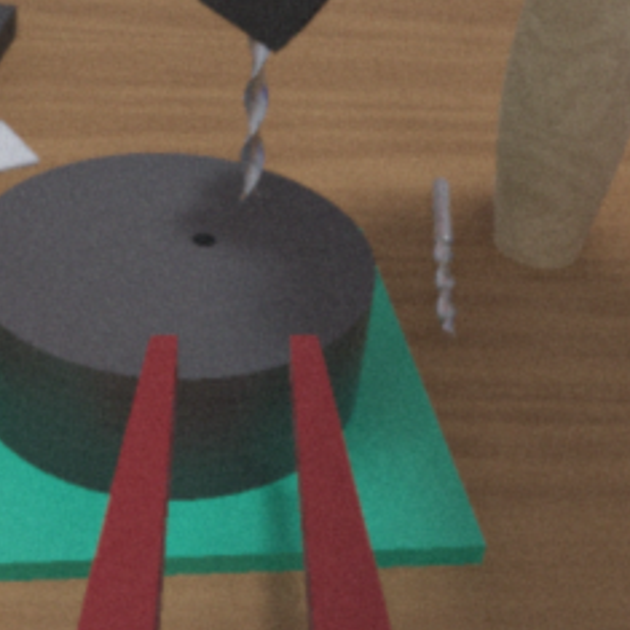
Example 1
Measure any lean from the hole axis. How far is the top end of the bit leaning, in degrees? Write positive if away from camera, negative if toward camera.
+5°

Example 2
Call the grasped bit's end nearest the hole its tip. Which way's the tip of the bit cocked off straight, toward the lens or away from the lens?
Toward

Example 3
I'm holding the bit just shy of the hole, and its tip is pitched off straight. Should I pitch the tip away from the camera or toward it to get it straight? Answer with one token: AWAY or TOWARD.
AWAY

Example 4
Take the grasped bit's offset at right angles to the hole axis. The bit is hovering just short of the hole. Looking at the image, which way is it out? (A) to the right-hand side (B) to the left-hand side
A
